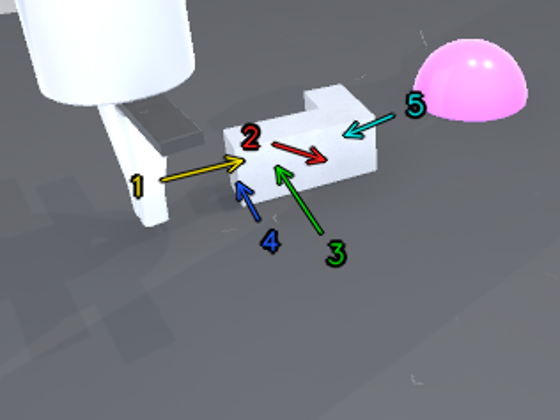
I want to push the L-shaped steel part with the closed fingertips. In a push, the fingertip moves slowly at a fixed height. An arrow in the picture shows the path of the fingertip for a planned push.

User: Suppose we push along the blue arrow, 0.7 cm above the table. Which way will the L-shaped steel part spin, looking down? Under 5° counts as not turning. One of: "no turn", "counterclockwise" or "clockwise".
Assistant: clockwise
